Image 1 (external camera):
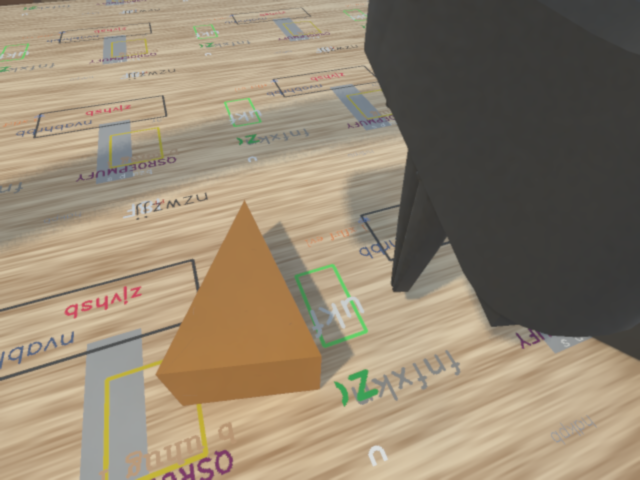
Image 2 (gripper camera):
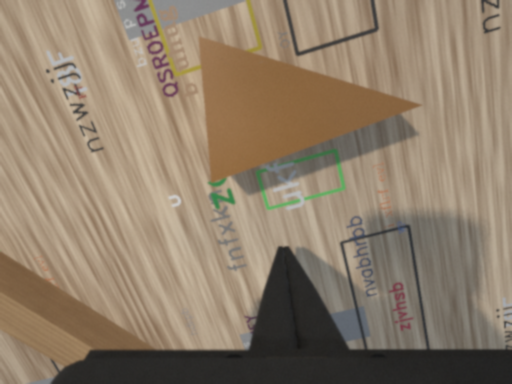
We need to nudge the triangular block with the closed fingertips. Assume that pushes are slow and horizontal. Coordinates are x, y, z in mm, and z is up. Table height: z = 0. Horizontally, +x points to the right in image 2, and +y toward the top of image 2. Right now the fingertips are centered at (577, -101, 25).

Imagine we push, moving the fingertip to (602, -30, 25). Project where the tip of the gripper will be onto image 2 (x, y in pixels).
(349, 96)

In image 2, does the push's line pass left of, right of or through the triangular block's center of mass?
Right of it

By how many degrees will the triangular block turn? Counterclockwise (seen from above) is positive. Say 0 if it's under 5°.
23

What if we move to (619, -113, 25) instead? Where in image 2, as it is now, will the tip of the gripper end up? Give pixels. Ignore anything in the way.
(368, 273)
